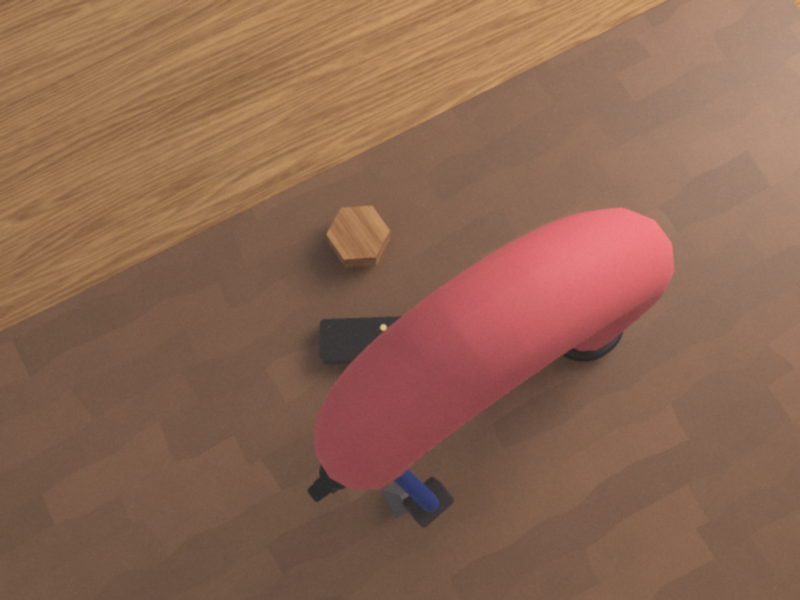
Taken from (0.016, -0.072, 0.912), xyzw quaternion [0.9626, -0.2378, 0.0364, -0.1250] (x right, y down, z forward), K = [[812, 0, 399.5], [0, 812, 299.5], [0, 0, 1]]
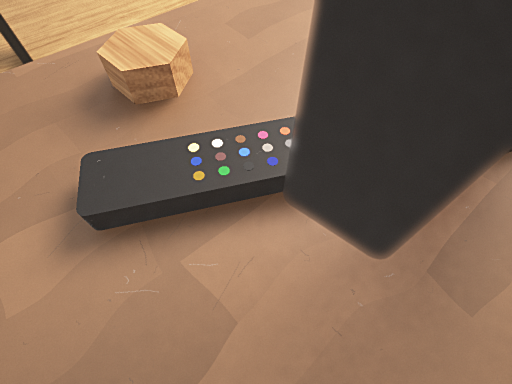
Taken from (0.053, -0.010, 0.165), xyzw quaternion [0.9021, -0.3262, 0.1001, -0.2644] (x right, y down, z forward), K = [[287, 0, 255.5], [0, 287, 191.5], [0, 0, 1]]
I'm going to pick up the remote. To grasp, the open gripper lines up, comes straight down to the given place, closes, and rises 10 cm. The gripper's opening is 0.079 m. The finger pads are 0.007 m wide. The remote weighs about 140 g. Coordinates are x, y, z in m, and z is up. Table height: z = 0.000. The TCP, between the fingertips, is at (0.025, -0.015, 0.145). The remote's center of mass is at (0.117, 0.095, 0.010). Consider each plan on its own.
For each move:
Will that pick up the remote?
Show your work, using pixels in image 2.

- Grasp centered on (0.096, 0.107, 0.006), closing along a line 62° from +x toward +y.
Open fingertips: (188, 131) and (198, 223)
Their height above the table: 0.006 m
Way in: clear.
The fingers overlap it by 0.014 m from their tips.
Width at the pads: 0.048 m
Once gripped, the pads press on it head-on.
Weight: about 140 g
Center of mass: (227, 164), 0.024 m horizontally from the middle of where it's gripped
The pads can hold that.
Answer: Yes

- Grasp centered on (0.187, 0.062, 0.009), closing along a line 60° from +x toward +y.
Open fingertips: (316, 108) and (350, 190)
Their height above the table: 0.009 m
Way in: clear.
The fingers overlap it by 0.011 m from their tips.
Width at the pads: 0.049 m
Once gripped, the pads press on it about 5° from head-on.
Weight: about 140 g
Center of mass: (227, 164), 0.077 m horizontally from the middle of where it's gripped
The pads can hold that.
Answer: Yes

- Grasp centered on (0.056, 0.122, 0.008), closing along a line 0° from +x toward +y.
Open fingertips: (68, 223) and (180, 158)
Their height above the table: 0.008 m
Way in: a finger hits the remote at (183, 138).
Answer: No

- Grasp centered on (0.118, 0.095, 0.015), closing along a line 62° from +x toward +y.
Open fingertips: (219, 119) and (238, 210)
Their height above the table: 0.015 m
Way in: clear.
The fingers overlap it by 0.005 m from their tips.
Width at the pads: 0.048 m
Once gripped, the pads press on it head-on.
Weight: about 140 g
Center of mass: (227, 164), 0.001 m horizontally from the middle of where it's gripped
The pads can hold that.
Answer: Yes

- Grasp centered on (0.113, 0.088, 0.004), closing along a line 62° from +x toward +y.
Open fingertips: (221, 138) and (239, 231)
Their height above the table: 0.004 m
Way in: clear.
The fingers overlap it by 0.016 m from their tips.
Width at the pads: 0.049 m
Once gripped, the pads press on it head-on.
Weight: about 140 g
Center of mass: (227, 164), 0.001 m horizontally from the middle of where it's gripped
The pads can hold that.
Answer: Yes

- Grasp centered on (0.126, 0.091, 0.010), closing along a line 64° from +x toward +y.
Open fingertips: (229, 122) and (253, 210)
Their height above the table: 0.010 m
Way in: clear.
The fingers overlap it by 0.009 m from their tips.
Width at the pads: 0.048 m
Once gripped, the pads press on it head-on.
Weight: about 140 g
Center of mass: (227, 164), 0.010 m horizontally from the middle of where it's gripped
The pads can hold that.
Answer: Yes
